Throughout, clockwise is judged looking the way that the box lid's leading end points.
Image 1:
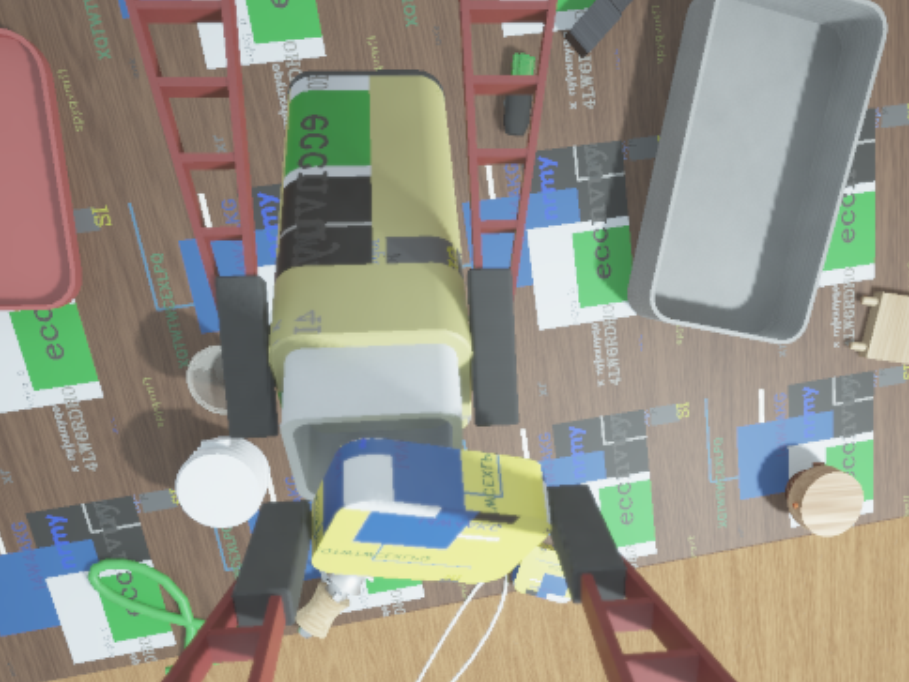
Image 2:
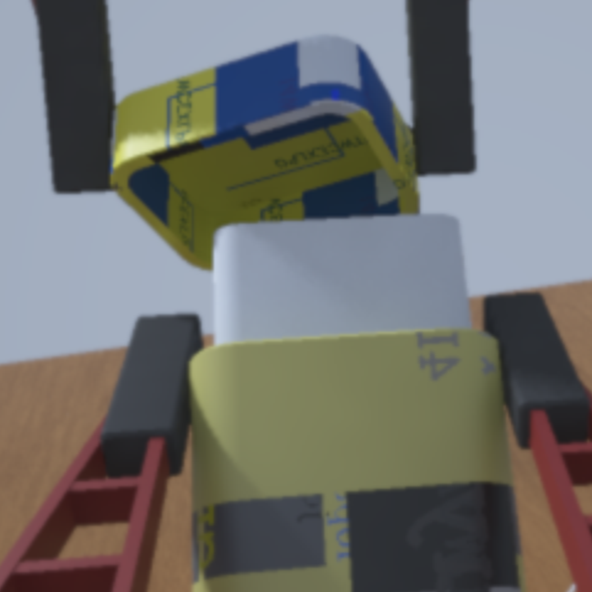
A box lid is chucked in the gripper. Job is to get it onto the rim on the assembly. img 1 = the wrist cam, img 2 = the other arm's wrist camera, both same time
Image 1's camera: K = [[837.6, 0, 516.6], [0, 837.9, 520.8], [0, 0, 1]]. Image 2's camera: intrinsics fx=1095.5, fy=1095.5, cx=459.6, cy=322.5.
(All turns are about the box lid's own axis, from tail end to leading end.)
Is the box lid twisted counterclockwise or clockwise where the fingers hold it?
Clockwise
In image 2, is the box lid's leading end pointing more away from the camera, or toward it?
Toward
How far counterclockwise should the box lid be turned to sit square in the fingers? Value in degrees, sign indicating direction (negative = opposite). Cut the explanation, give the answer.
21
